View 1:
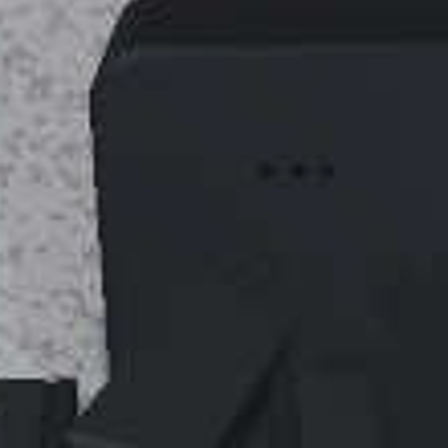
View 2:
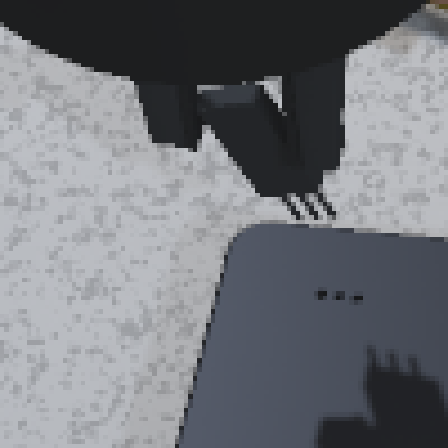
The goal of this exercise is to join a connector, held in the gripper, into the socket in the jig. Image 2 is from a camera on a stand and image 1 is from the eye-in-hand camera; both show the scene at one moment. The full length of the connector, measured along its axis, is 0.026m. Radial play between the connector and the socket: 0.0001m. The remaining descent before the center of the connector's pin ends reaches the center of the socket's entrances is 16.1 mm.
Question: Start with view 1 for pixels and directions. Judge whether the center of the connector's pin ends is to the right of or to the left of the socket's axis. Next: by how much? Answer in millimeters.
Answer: 0.8 mm left

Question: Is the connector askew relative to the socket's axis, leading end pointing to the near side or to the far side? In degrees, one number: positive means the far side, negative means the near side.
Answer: -1

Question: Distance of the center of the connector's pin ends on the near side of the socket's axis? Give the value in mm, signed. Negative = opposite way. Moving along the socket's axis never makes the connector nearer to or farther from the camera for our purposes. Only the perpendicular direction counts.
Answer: +1.7

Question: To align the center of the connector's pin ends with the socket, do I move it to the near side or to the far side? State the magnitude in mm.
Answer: 1.7 mm to the far side
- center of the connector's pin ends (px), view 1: [281, 257]
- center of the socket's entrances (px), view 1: [298, 172]
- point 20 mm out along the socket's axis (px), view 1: [290, 305]
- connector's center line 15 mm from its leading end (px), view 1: [205, 370]
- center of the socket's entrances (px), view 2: [339, 296]
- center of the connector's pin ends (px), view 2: [316, 217]
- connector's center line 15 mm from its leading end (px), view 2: [266, 148]
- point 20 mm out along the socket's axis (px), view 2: [314, 211]
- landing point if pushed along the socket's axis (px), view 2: [336, 285]
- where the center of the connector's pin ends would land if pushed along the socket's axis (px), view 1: [289, 154]
